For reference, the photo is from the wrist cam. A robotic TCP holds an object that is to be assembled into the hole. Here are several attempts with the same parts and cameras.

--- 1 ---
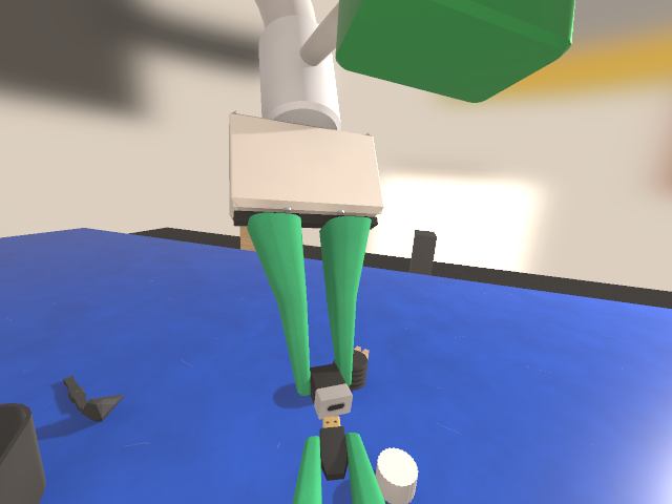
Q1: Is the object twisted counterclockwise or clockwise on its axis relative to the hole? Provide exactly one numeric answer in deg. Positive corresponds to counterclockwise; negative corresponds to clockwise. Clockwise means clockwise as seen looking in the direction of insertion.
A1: 8
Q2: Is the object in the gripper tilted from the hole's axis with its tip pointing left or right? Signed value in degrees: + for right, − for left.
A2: 15
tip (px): x=331, y=418
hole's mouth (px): x=336, y=407

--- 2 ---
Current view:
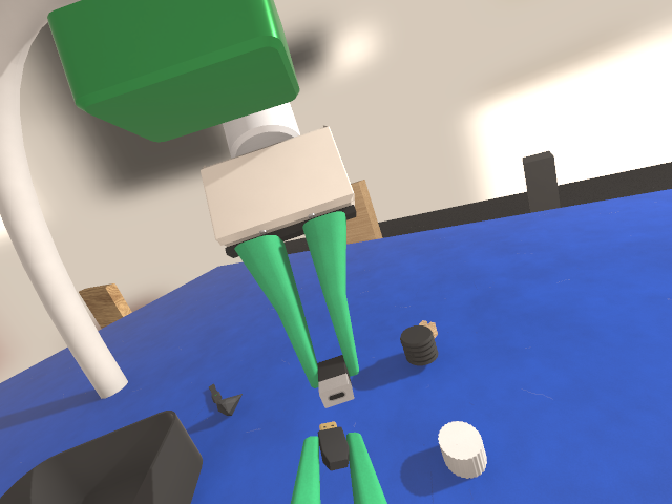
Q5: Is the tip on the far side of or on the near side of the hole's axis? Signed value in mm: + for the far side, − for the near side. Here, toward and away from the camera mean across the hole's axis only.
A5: -2
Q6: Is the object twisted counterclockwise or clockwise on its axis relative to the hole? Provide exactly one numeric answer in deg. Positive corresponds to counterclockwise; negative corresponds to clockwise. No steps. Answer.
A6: -16
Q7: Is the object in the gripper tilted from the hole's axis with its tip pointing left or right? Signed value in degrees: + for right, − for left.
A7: -7
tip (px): x=327, y=424
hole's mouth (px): x=336, y=396

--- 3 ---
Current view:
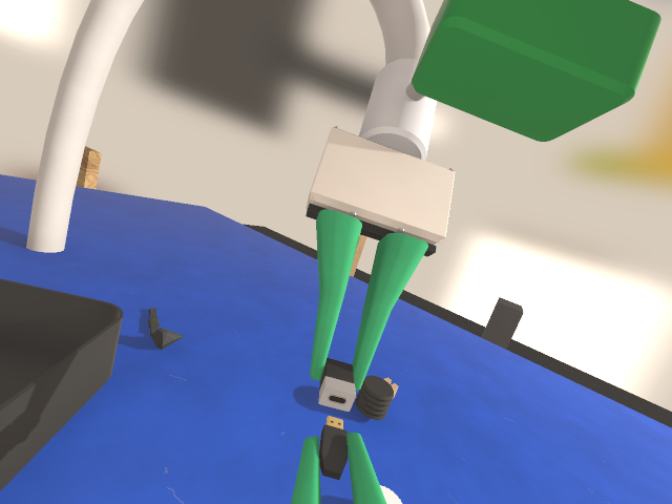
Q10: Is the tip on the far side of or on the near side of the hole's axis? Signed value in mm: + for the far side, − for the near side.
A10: 2
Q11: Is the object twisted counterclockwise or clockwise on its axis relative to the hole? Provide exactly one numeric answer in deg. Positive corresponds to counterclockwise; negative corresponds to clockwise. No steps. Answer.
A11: 2
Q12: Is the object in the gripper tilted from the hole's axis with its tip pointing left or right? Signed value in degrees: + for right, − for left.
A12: 4
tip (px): x=335, y=419
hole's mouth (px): x=337, y=399

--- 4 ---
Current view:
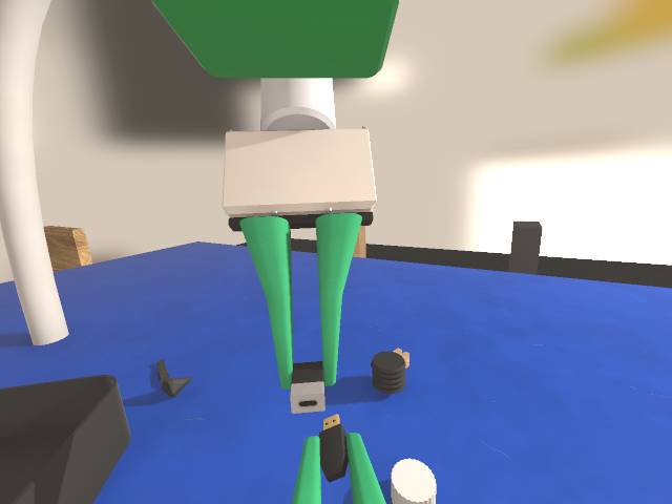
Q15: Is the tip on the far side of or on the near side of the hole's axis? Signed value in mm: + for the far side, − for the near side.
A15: 2
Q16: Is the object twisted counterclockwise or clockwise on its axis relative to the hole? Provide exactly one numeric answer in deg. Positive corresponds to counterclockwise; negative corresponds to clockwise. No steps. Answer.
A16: 23
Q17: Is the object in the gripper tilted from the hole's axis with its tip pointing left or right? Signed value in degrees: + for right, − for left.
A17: 0
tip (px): x=331, y=418
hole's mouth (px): x=307, y=403

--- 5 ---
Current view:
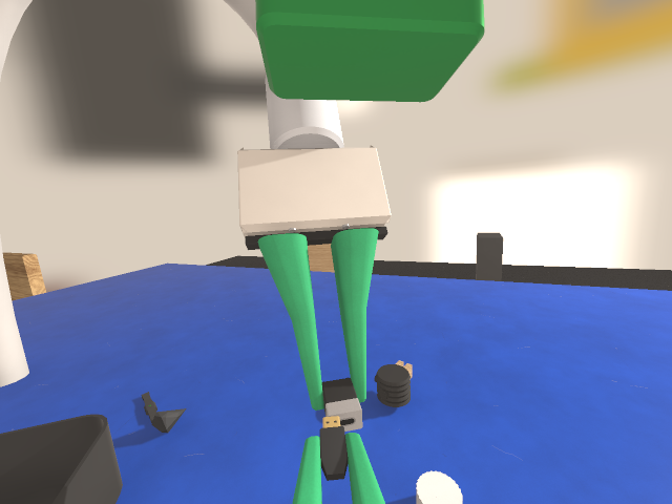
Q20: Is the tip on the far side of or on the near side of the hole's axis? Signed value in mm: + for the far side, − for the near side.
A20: -6
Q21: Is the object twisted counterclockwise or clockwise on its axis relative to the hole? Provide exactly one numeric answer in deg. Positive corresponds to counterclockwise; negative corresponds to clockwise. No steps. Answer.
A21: 0
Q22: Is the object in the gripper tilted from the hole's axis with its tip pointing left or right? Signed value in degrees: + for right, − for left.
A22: 7
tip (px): x=331, y=418
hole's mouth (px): x=345, y=422

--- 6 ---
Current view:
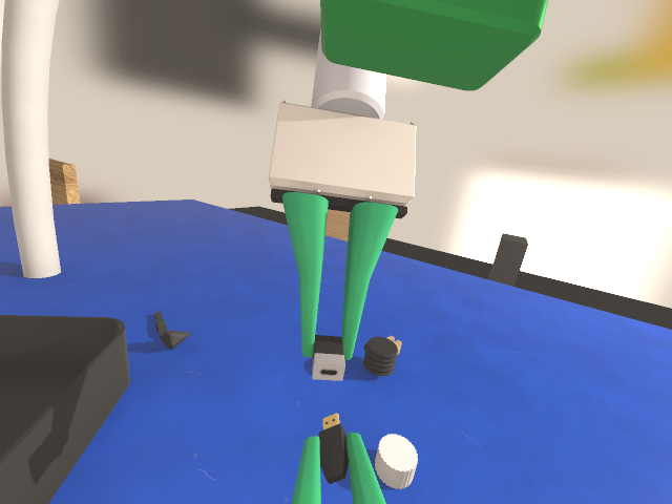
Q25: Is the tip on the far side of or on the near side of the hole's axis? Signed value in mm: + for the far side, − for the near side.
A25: 5
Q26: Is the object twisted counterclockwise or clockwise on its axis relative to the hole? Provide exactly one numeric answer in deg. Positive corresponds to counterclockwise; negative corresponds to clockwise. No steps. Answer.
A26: 32
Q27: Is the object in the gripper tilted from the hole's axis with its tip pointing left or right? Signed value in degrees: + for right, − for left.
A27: -1
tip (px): x=330, y=416
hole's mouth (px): x=328, y=372

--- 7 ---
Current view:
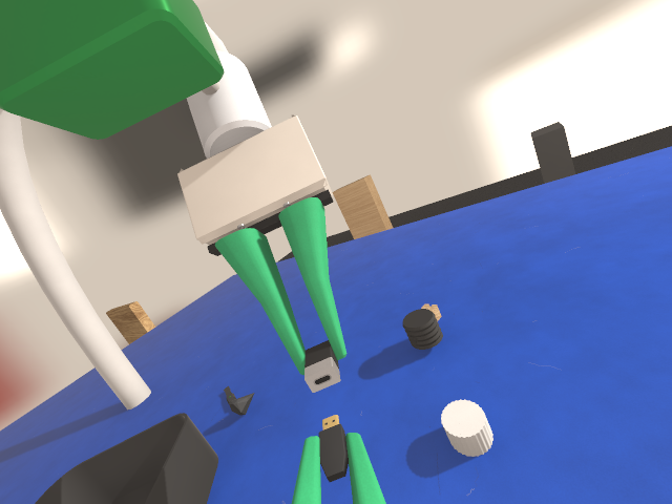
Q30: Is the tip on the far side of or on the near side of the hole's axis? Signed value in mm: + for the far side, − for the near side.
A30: 5
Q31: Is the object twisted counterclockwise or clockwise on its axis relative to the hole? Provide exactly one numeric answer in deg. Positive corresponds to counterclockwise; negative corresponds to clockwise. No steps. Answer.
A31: -3
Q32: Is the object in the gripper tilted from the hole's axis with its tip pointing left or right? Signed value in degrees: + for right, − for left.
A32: -1
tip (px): x=330, y=418
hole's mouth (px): x=322, y=379

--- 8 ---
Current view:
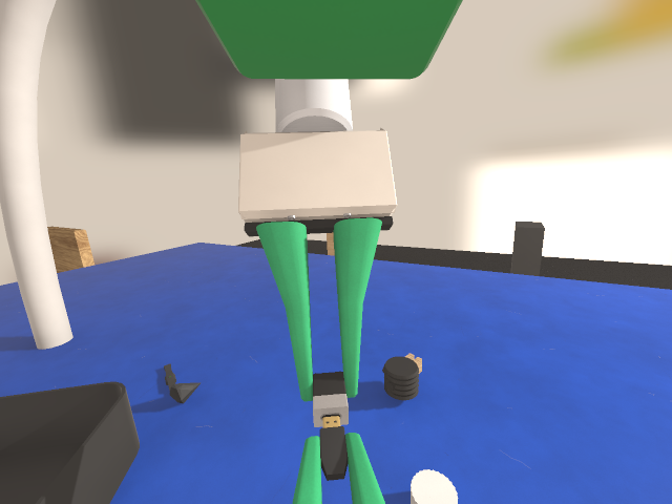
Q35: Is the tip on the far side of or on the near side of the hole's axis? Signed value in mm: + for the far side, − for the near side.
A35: 0
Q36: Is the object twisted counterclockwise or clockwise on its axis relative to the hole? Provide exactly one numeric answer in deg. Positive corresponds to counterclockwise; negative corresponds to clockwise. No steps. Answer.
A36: 0
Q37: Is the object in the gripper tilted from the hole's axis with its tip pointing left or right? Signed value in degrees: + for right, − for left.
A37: 0
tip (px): x=331, y=418
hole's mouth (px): x=331, y=417
